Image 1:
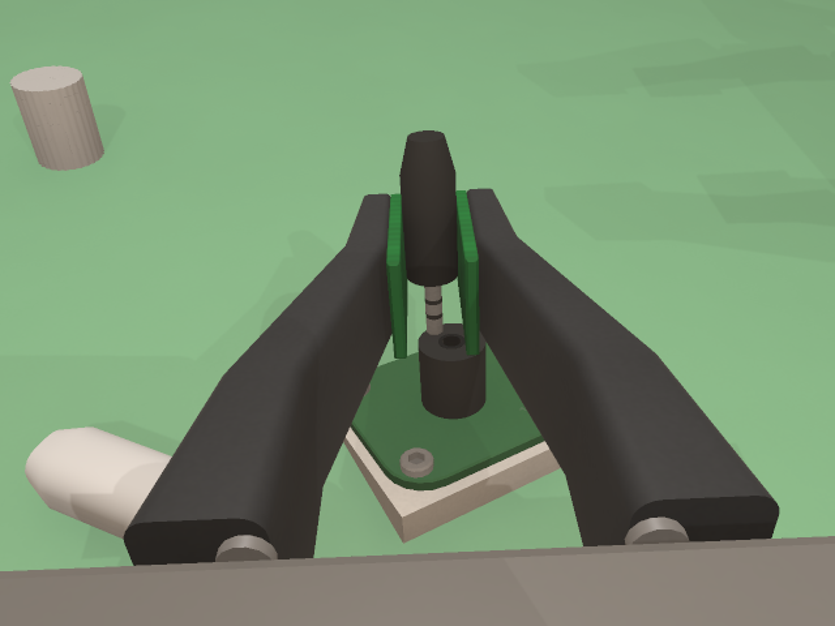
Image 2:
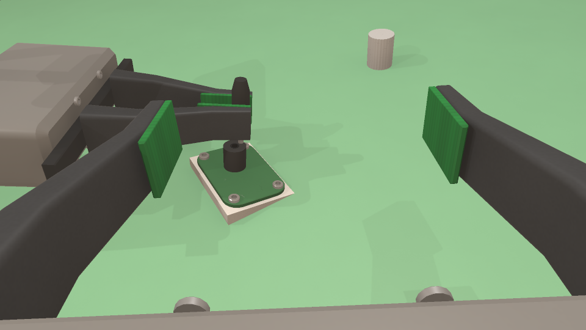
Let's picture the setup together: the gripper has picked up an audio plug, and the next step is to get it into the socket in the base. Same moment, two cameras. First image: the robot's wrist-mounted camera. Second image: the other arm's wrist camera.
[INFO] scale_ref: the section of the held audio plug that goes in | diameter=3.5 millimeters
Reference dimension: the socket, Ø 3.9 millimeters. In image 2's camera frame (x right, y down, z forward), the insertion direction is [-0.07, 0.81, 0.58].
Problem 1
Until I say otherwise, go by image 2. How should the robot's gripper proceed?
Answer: Shift the audio plug 3.7 mm to the left and 3.1 mm toward the viewer. Then slide it straight in.
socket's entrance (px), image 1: [451, 341]
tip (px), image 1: [435, 332]
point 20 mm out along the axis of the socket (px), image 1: [449, 255]
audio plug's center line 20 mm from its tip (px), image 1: [431, 247]
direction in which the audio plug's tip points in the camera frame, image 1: [0.05, 0.85, 0.52]
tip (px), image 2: [240, 142]
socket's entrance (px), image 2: [234, 145]
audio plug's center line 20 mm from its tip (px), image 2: [240, 114]
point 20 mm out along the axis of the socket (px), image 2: [234, 117]
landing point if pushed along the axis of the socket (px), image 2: [240, 143]
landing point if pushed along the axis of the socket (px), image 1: [435, 332]
